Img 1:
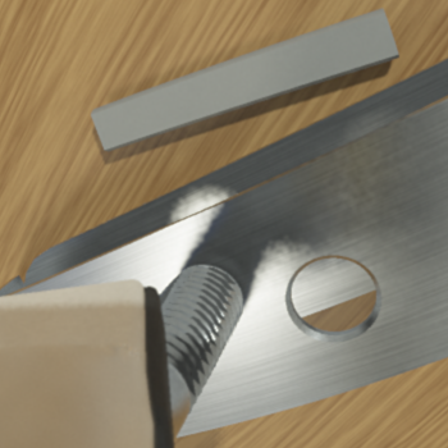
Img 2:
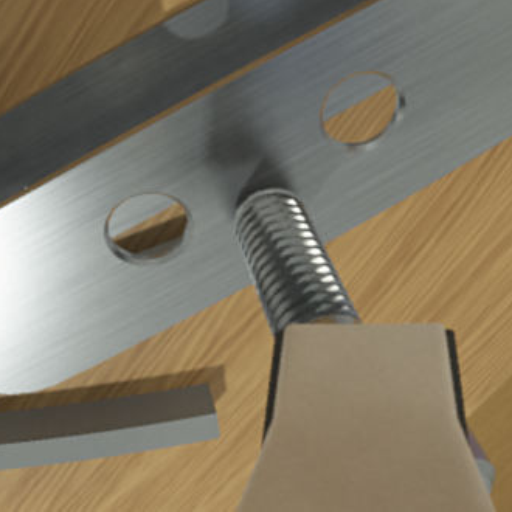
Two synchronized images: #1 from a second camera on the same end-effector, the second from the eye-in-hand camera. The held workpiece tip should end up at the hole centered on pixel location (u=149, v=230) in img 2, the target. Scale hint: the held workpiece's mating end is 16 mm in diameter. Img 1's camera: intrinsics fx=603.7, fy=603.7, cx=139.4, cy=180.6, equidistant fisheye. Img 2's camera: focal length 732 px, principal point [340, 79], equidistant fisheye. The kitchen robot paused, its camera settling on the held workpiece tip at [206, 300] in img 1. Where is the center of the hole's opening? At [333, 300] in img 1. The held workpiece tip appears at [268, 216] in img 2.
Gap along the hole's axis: 1.8 mm
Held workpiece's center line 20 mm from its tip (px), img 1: [175, 345]
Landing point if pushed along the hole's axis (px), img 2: [266, 211]
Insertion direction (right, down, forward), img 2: [-0.33, -0.42, 0.84]
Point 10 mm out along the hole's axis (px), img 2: [155, 260]
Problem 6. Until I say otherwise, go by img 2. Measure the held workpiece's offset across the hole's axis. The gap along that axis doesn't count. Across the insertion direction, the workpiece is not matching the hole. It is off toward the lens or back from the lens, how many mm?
Back from the lens, 4.4 mm.
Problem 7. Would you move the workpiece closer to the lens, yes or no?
Yes
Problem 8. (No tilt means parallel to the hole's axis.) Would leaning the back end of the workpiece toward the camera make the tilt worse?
No
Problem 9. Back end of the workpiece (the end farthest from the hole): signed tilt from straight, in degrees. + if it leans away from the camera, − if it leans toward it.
4°
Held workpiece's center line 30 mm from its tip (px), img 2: [312, 318]
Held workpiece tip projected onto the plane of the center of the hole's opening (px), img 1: [208, 296]
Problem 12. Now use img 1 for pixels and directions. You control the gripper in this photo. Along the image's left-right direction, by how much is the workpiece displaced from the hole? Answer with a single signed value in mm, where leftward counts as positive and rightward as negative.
+23.8 mm
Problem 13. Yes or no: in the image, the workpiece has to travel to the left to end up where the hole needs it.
No
